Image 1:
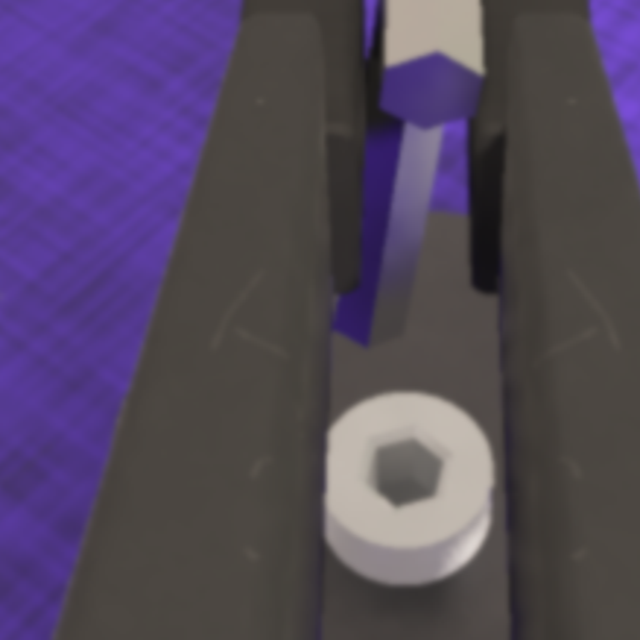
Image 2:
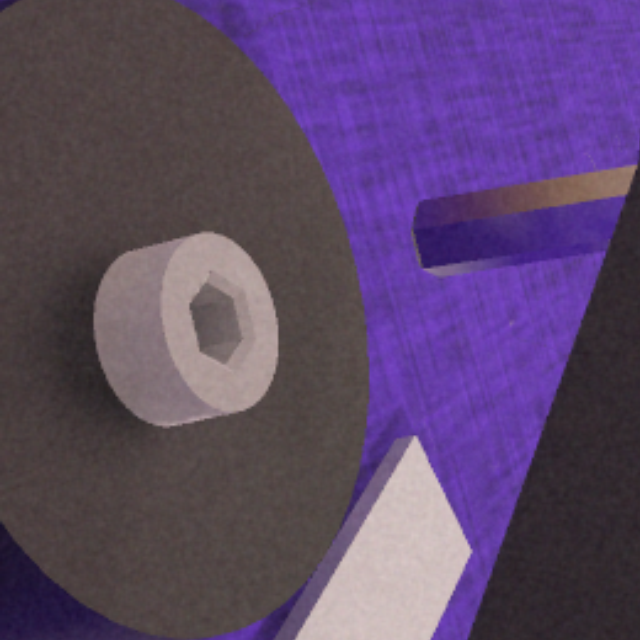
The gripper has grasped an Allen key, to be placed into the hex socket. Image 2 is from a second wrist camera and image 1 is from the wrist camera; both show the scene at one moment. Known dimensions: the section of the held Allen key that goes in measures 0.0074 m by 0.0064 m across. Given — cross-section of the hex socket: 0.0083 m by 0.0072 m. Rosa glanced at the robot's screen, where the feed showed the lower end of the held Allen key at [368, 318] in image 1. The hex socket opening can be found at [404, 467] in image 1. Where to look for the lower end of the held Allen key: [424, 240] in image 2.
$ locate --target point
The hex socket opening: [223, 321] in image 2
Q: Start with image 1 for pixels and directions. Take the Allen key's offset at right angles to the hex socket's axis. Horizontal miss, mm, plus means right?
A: -3 mm

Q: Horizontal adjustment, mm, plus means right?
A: 3 mm

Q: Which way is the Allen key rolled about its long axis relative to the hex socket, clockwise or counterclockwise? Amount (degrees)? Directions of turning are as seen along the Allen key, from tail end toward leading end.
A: counterclockwise, 13°

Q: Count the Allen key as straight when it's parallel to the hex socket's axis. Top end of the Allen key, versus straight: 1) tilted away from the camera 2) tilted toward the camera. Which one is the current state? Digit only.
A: 1

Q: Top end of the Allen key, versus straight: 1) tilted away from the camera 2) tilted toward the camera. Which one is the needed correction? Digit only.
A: 2

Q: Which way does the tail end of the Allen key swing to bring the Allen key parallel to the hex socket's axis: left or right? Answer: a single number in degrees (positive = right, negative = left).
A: -7

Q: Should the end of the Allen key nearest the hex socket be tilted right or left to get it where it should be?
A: right

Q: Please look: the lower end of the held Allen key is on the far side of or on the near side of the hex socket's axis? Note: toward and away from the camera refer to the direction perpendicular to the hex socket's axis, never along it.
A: far side

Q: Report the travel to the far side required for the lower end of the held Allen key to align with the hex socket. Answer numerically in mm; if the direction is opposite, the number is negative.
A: -1
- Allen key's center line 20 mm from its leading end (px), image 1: [393, 166]
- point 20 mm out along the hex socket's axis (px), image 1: [403, 348]
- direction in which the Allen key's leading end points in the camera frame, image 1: [-0.12, 0.73, 0.67]
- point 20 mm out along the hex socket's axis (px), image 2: [409, 277]
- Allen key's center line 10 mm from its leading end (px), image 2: [529, 223]
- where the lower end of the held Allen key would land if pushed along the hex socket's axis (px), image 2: [206, 292]
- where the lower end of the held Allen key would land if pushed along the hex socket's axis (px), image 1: [372, 458]

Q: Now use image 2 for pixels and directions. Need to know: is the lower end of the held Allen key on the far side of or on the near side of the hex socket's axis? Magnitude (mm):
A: near side, 1 mm

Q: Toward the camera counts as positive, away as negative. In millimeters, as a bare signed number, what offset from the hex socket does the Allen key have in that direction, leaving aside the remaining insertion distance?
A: 1

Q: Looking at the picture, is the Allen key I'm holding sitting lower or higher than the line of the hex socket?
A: higher

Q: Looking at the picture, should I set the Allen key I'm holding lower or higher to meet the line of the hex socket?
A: lower
